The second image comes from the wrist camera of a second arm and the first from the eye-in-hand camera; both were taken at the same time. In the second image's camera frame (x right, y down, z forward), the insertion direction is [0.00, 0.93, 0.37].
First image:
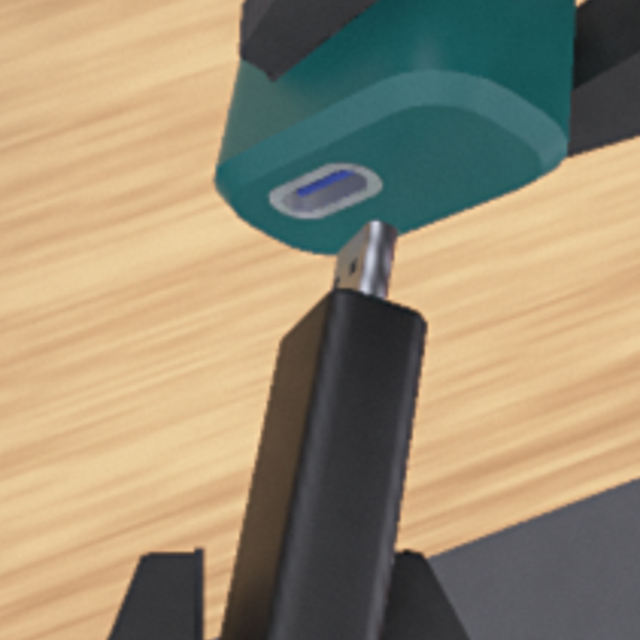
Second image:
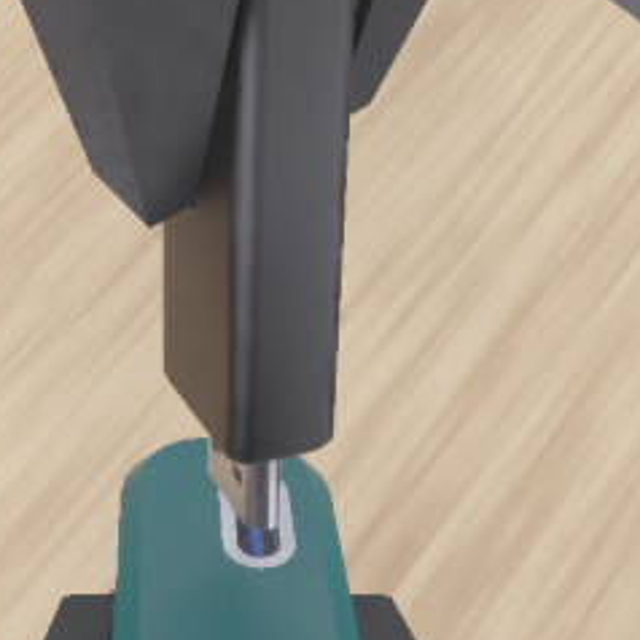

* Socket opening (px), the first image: x=324, y=191
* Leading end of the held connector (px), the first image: x=367, y=241
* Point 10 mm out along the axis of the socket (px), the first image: x=305, y=305
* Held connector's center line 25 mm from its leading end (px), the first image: x=307, y=578
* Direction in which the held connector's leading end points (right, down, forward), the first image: [0.22, -0.82, 0.53]
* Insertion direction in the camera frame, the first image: [0.20, -0.80, 0.57]
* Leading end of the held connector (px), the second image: x=242, y=497
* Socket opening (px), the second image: x=256, y=516
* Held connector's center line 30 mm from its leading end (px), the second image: x=252, y=75
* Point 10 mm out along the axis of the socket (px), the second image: x=260, y=400
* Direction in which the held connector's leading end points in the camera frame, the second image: [0.00, 0.95, 0.33]
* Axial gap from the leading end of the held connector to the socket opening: 0.5 cm
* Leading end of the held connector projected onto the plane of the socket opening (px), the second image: x=240, y=558
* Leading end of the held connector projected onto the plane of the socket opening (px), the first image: x=375, y=182
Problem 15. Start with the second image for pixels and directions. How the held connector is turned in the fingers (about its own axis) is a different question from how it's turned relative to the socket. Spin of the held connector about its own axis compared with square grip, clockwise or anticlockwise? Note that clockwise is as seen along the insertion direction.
Clockwise
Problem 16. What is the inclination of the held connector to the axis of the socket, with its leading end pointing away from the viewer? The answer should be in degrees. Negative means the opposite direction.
-3
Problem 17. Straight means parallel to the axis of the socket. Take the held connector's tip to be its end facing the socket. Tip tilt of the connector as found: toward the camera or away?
As found, the tip is tilted 3° toward the camera.
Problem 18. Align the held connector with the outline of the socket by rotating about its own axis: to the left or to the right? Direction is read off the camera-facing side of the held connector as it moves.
Left
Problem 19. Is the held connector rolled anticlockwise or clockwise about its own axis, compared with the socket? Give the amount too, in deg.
Anticlockwise, 21 degrees
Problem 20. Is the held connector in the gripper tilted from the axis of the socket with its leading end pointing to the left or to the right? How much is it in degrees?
0 degrees
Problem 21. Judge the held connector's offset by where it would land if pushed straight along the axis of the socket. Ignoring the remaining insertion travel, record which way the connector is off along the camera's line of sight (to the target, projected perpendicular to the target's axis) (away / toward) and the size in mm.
Toward, 5 mm
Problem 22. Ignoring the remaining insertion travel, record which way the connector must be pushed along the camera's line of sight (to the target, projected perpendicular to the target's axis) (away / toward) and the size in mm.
Away, 5 mm
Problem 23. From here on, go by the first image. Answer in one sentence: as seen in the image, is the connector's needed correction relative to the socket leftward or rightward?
Its needed correction is leftward.
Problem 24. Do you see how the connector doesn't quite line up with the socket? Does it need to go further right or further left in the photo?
It needs to go further left.
